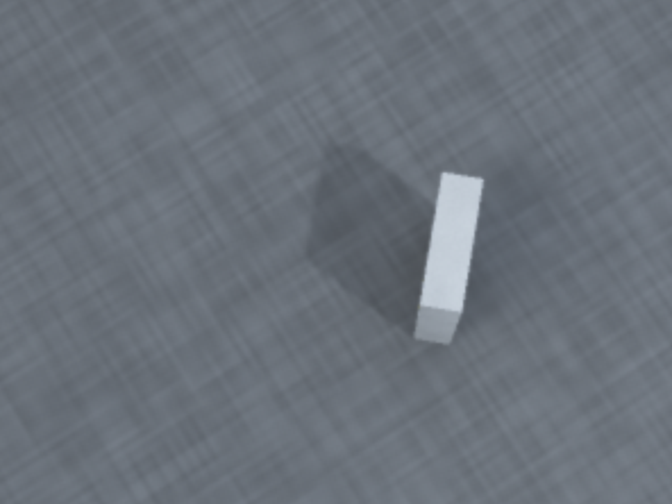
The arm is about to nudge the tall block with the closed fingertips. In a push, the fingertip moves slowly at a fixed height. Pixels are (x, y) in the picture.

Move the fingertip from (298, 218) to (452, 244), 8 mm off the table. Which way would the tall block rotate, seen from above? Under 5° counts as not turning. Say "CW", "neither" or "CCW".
CW
